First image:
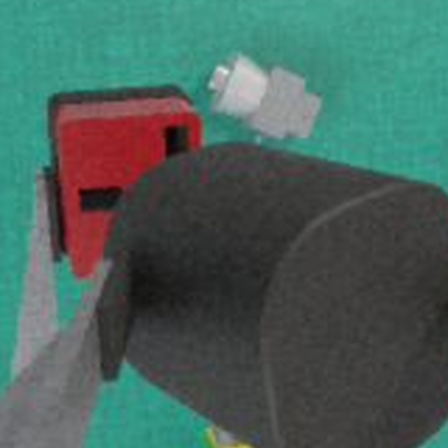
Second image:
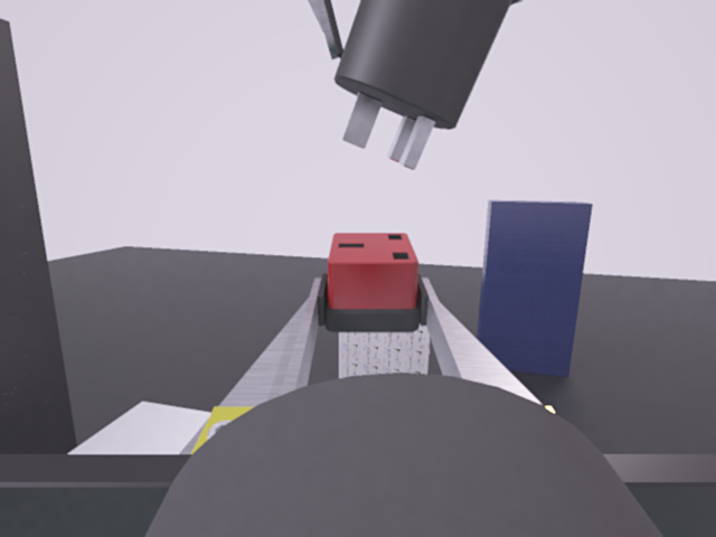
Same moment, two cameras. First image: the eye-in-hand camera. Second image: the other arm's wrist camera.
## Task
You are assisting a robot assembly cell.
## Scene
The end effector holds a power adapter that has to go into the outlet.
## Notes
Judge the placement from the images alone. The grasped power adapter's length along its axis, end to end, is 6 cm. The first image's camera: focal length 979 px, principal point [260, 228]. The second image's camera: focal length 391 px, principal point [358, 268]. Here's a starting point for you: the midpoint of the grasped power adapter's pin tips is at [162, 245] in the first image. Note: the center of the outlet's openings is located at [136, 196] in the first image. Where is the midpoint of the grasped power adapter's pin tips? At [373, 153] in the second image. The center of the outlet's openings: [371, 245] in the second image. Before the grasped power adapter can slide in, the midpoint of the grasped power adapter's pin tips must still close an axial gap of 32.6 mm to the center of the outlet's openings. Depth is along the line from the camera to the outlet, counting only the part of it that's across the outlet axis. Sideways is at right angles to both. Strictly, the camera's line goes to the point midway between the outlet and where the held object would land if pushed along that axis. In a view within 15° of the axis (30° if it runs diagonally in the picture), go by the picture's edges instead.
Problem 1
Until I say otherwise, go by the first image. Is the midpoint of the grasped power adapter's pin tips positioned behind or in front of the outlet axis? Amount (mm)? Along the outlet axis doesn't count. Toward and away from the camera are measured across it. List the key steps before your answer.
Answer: The first image: tip at [162, 245], outlet at [136, 196]
The second image: tip at [373, 153], outlet at [371, 245]
Let g be the gap along the axis, d the offset away from the first image's camera, and s the offset to the right in the first image
s ≈ 0.1 mm
In the first image it looks 10.3 mm out along the axis: 0.31 g + 0.95 d = 10.3
In the second image it looks 30.9 mm out along the axis: 0.95 g - 0.28 d + 0.13 s = 30.9
Solving: g = 32.6 mm, d = 0.2 mm
So: behind, 0.2 mm
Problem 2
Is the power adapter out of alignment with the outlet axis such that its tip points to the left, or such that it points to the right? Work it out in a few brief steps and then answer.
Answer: Tip at [162, 245]
50 mm back along its center line: [338, 318]
If it were straight, that would be at [222, 359]
The difference has a component of 124.4 px to the right
At about 6.98 px/mm, that's 124.4 / 6.98 = 17.8 mm
Its back end leans asin(17.8 / 50) = 21° that way, so its tip points to the left
So: left
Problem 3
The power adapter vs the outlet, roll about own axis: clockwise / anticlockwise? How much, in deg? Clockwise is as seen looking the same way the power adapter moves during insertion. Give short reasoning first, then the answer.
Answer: Across its tip, its midline runs from [149, 172] to [174, 314]
Matched to the outlet, that would run from [157, 170] to [167, 316]
So it's rolled about 6° anticlockwise
So: anticlockwise, 6°
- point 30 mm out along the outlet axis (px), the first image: [158, 239]
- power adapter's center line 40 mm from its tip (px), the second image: [423, 25]
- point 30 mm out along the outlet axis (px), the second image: [372, 161]
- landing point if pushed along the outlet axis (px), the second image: [372, 245]
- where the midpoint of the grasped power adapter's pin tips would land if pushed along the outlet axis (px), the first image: [137, 197]
